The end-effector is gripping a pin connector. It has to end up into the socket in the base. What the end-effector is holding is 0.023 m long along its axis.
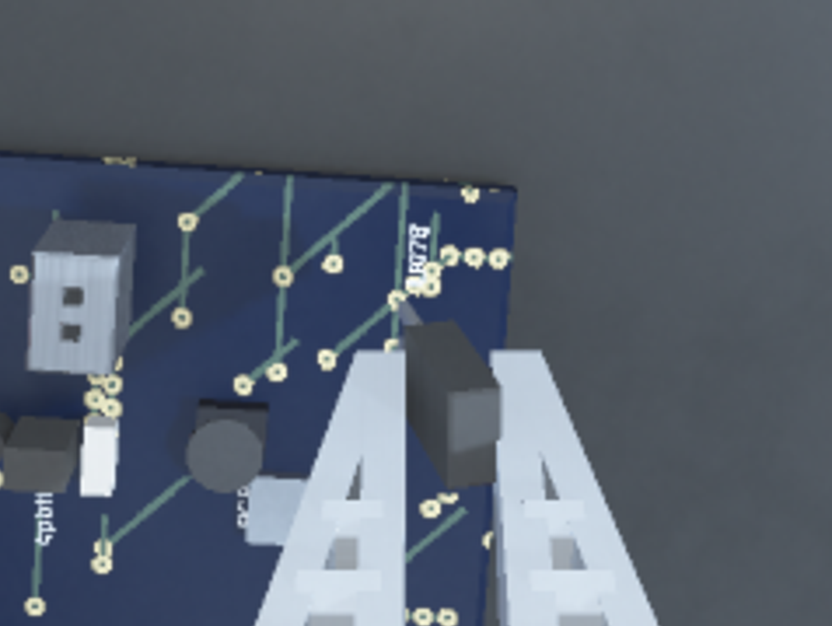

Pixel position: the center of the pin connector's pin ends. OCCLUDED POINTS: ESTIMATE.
(401, 325)

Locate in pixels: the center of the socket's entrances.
(71, 315)

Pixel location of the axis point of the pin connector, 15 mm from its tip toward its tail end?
(448, 396)

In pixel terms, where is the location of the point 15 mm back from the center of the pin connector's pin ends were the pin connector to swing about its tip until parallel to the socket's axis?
(400, 395)

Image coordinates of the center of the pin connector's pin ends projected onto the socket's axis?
(65, 326)

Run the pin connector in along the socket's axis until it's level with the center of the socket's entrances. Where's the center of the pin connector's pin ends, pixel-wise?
(402, 314)

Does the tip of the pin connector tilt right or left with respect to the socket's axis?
left

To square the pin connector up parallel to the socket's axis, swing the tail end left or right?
left

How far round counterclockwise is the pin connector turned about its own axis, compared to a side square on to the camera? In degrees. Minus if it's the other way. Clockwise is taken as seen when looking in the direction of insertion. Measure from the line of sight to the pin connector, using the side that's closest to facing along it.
-31.0

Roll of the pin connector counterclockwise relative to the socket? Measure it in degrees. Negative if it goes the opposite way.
4.0

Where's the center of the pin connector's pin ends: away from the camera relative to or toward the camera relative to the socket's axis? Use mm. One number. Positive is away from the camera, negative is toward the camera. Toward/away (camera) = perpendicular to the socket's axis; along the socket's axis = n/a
-8.7

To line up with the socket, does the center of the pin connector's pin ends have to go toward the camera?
no
